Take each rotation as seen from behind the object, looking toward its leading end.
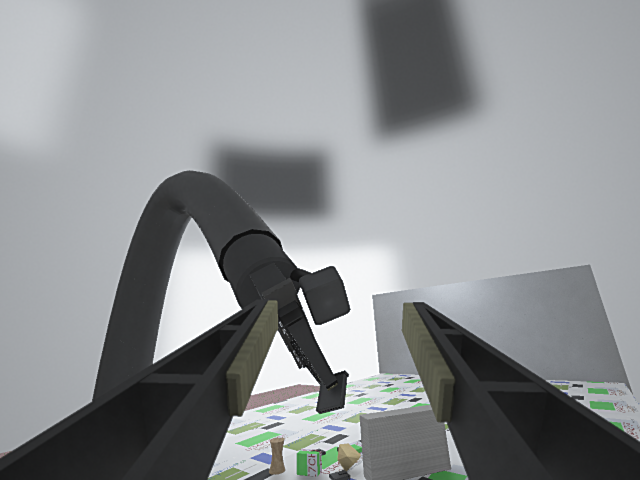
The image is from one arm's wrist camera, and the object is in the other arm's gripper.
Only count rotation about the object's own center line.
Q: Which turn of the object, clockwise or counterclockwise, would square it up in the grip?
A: Counterclockwise
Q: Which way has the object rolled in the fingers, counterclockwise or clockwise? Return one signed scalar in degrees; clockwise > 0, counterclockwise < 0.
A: 23
